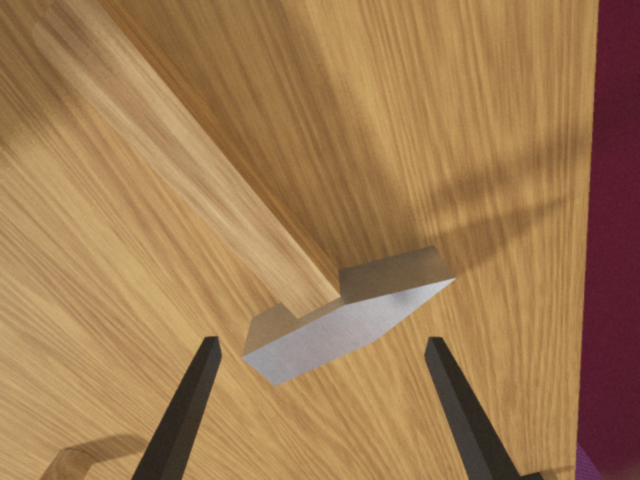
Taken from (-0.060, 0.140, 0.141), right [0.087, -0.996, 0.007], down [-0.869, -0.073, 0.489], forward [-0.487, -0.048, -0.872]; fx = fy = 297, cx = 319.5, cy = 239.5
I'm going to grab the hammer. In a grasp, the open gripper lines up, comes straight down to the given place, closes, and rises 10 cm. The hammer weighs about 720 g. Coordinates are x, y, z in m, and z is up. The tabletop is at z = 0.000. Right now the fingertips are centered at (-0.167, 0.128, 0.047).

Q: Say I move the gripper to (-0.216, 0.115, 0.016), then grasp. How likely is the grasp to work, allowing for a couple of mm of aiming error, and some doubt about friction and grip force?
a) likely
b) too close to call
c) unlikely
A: c
